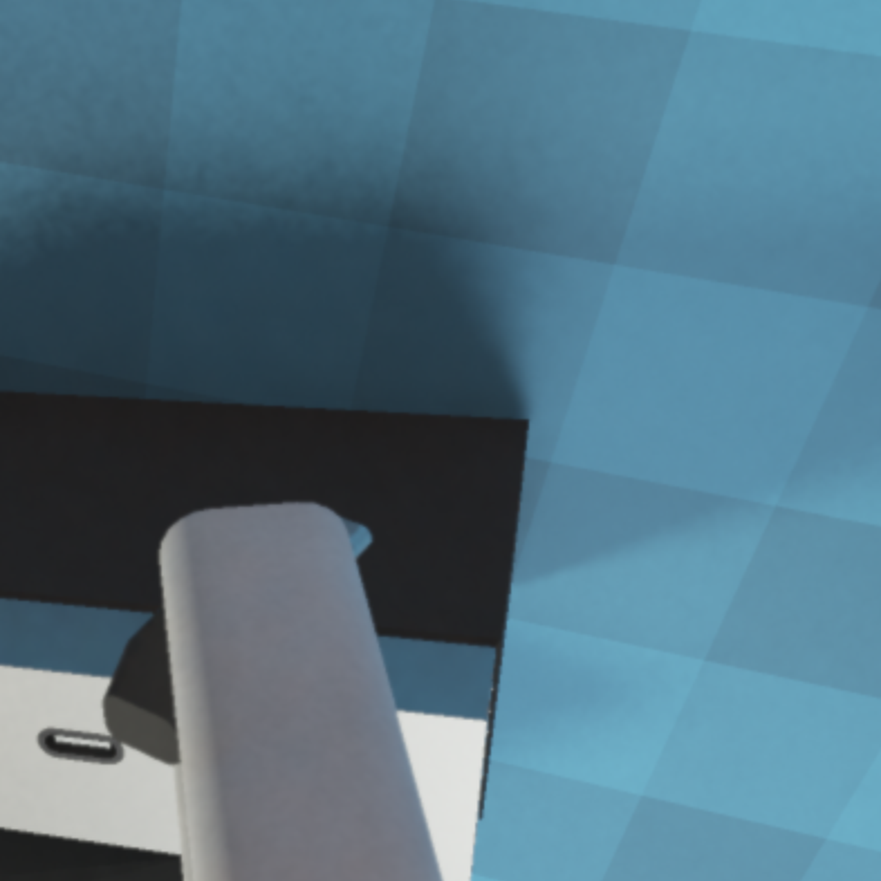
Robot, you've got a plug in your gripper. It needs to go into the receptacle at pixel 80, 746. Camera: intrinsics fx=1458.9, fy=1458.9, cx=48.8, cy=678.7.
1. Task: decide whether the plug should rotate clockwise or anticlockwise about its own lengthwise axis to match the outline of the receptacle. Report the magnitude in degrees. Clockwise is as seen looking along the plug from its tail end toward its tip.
Anticlockwise, 2°
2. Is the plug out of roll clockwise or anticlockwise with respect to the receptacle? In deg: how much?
Clockwise, 2°
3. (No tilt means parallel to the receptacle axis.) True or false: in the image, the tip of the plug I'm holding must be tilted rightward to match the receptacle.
False
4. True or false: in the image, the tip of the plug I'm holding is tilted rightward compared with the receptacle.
True
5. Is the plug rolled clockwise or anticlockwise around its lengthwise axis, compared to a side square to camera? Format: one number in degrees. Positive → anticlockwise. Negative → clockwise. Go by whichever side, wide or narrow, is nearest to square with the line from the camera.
+31
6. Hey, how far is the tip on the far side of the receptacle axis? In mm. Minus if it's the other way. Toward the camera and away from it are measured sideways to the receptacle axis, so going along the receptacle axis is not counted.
-42.6
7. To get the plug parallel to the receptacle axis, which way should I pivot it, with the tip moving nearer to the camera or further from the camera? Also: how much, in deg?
Further, 9°
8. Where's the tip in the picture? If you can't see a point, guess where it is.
(333, 523)
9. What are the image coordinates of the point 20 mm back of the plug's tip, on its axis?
(215, 649)
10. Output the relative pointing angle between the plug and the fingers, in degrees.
39°
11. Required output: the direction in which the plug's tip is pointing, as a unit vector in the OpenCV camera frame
[0.61, -0.60, 0.52]
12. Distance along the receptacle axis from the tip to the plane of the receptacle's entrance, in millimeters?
1.5 mm
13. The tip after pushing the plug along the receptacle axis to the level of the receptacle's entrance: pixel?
(335, 514)
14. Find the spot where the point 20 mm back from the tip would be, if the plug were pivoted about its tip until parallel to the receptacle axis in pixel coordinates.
(294, 659)
